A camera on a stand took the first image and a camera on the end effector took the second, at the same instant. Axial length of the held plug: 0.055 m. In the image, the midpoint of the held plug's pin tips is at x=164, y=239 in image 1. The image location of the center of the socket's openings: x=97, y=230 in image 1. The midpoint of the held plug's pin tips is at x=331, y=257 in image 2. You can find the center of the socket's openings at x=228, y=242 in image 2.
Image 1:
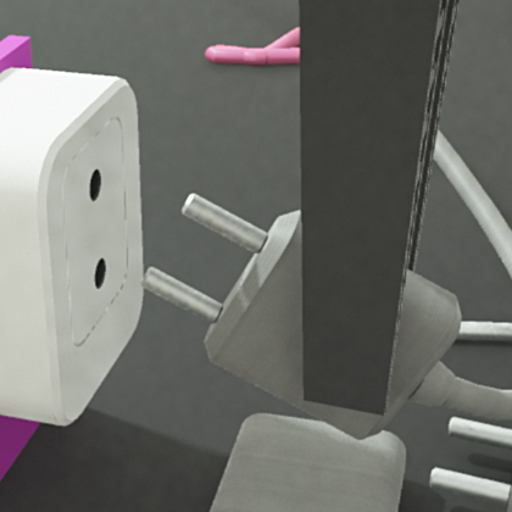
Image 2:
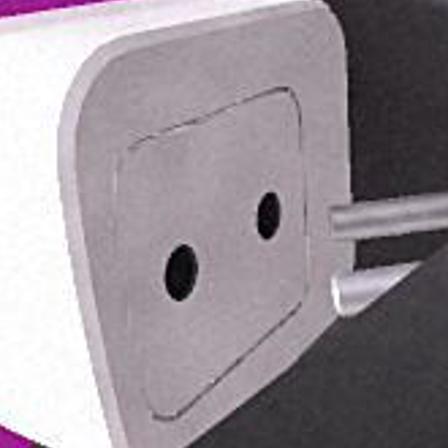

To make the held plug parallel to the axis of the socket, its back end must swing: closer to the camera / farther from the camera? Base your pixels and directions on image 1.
closer

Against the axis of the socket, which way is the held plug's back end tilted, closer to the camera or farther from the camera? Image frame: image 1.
farther

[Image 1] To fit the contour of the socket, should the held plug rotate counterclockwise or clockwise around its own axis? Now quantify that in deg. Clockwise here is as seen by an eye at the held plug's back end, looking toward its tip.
clockwise, 2.0 deg

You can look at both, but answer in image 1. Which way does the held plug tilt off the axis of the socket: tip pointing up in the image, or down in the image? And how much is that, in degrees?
up, 20.8 deg
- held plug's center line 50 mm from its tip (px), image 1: x=395, y=363
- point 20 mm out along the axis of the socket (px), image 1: x=197, y=243
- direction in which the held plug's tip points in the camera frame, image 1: [-0.88, -0.47, -0.05]
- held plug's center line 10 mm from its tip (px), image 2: x=421, y=244
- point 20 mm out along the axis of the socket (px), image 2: x=385, y=269
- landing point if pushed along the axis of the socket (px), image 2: x=229, y=238
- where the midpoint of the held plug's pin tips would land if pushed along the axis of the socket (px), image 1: x=98, y=231

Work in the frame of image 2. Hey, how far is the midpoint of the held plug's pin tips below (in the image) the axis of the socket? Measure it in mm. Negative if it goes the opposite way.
0

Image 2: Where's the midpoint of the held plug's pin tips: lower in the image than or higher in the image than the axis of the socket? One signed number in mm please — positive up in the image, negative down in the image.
0

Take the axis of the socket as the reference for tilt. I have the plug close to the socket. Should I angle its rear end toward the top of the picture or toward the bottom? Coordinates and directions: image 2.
Bottom

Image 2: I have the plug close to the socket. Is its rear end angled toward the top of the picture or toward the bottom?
Top

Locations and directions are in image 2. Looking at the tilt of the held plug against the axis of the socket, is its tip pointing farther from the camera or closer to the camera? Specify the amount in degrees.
closer, 22.7 deg
